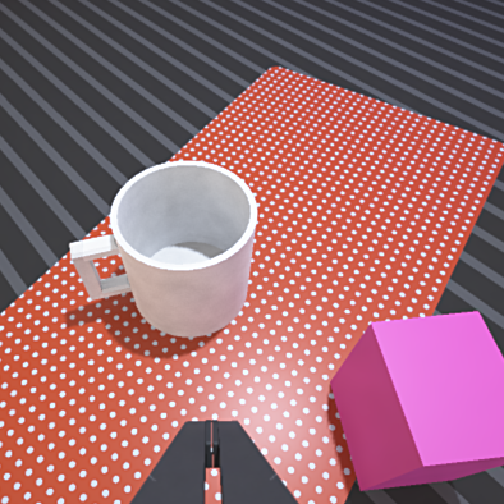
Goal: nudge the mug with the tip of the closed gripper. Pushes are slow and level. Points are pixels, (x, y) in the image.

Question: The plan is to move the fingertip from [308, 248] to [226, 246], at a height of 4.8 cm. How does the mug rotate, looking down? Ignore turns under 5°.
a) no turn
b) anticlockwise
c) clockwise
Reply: a

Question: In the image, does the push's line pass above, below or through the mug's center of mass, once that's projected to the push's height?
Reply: Through it

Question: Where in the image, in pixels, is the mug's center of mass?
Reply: [180, 260]

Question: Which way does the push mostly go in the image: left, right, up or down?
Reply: left
